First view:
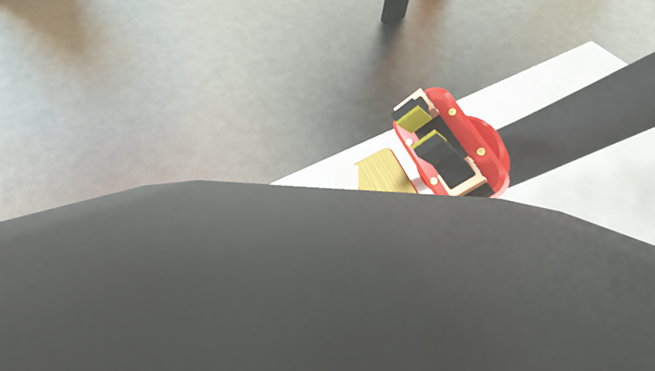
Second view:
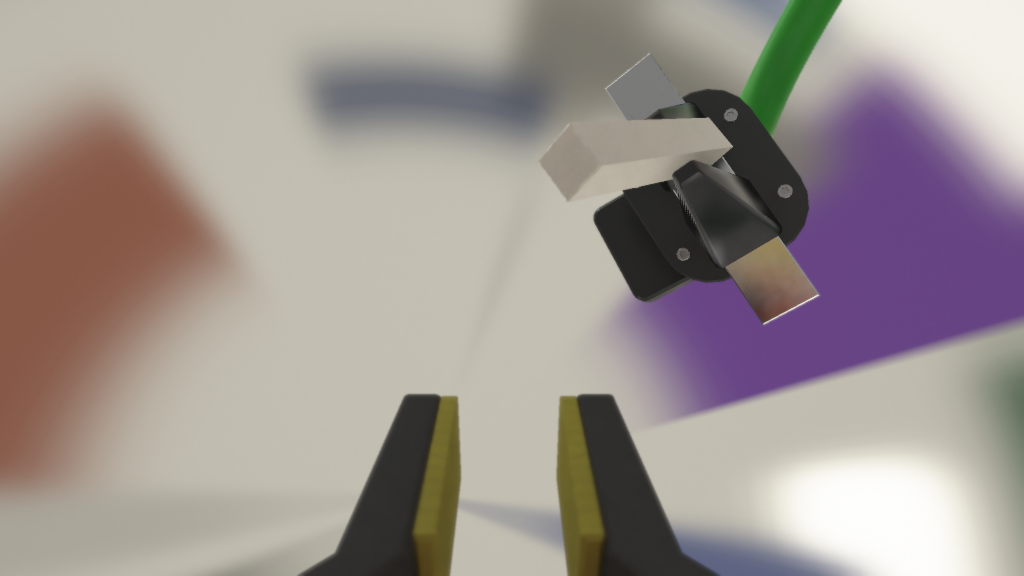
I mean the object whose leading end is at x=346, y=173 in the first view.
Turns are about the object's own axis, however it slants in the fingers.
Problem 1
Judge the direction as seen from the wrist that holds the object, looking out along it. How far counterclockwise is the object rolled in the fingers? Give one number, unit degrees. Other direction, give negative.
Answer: -4
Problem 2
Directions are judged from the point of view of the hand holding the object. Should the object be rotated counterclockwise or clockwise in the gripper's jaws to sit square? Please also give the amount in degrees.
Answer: Counterclockwise, 4°
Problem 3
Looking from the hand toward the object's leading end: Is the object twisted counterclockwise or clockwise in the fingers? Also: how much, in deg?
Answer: Clockwise, 4°
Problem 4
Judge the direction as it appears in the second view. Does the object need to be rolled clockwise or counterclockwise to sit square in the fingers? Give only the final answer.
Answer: Clockwise
